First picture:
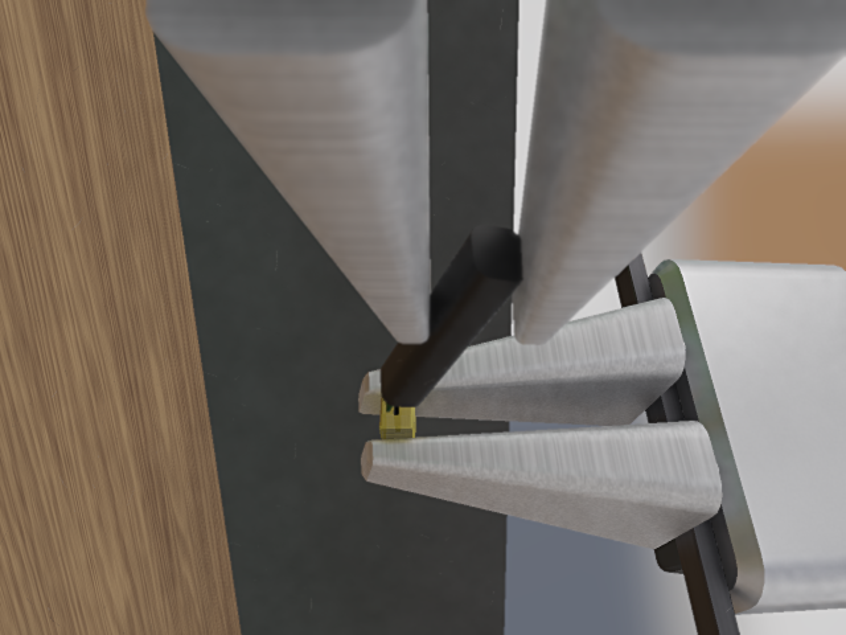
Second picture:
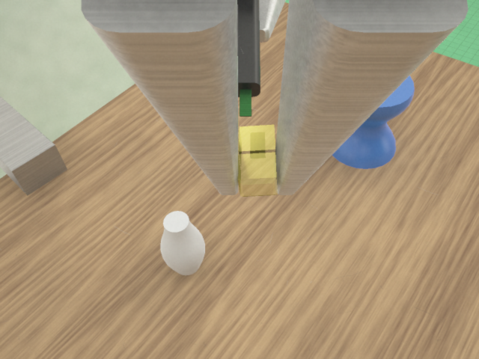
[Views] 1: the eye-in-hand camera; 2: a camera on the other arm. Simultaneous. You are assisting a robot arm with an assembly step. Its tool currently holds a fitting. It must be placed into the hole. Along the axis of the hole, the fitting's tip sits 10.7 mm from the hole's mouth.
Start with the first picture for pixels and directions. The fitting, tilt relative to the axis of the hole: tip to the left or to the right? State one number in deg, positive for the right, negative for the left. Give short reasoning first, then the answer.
Tip at (387, 403)
50 mm back along its center line: (471, 290)
If it were straight, that would be at (370, 284)
The difference has a component of 99.8 px to the right
At about 5.79 px/mm, that's 99.8 / 5.79 = 17.2 mm
Its tail end leans asin(17.2 / 50) = 20° that way, so its tip points to the left
So: -20
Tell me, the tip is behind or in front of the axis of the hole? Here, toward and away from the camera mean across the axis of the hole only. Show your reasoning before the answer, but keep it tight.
The first picture: tip at (387, 403), hole at (396, 406)
The second picture: tip at (245, 116), hole at (257, 133)
Let g be the gap along the axis, d the offset away from the first picture's camera, and s the offset to the right in the first picture
s ≈ -2.1 mm
In the first picture it looks 0.7 mm out along the axis: 0.41 g + 0.91 d + 0.01 s = 0.7
In the second picture it looks 6.0 mm out along the axis: 0.68 g - 0.06 d + 0.73 s = 6.0
Solving: g = 10.7 mm, d = -4.0 mm
So: in front
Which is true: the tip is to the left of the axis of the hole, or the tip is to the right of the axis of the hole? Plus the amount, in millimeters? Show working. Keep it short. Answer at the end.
Tip at (387, 403), hole at (396, 406)
Gap along the axis ≈ 10.7 mm
Pushed straight in, it lands at (389, 422)
Its miss has a component of 8.9 px to the left
Scale that way ≈ 4.2 px/mm
Offset = 8.9 / 4.2 = 2.1 mm
So: 2.1 mm left
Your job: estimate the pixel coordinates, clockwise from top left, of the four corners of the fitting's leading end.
(385, 395), (388, 395), (389, 412), (385, 412)
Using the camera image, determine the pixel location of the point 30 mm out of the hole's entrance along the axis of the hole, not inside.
(389, 347)
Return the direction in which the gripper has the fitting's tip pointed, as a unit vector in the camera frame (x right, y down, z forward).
[-0.33, 0.49, 0.81]
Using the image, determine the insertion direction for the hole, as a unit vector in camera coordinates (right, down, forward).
[0.01, 0.51, 0.86]
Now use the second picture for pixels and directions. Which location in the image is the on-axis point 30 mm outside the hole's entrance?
(257, 78)
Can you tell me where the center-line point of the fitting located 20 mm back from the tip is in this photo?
(245, 67)
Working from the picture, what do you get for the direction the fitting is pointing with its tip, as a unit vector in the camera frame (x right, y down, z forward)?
[0.00, 0.93, -0.36]
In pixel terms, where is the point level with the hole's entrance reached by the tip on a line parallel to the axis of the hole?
(245, 137)
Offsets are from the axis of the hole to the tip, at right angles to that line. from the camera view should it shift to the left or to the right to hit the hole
to the right
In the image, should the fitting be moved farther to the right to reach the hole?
Yes
